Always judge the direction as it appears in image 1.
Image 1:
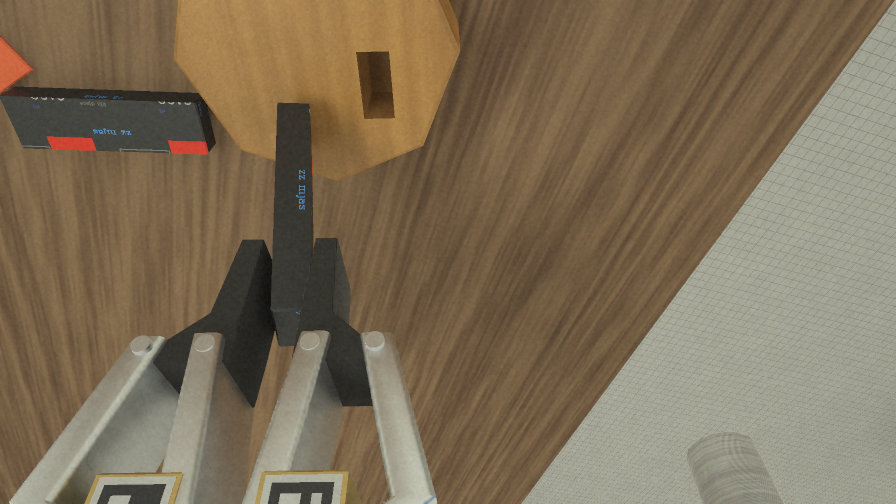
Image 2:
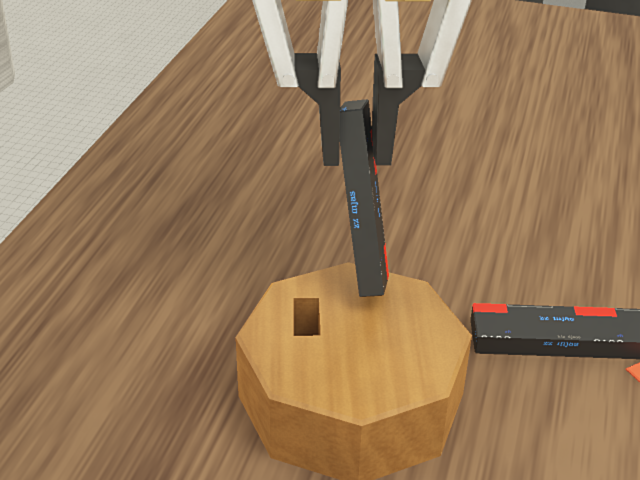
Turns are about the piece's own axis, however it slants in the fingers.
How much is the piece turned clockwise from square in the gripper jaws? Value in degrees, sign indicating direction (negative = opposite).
11

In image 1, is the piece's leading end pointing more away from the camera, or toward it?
away

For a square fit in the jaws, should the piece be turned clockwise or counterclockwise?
counterclockwise
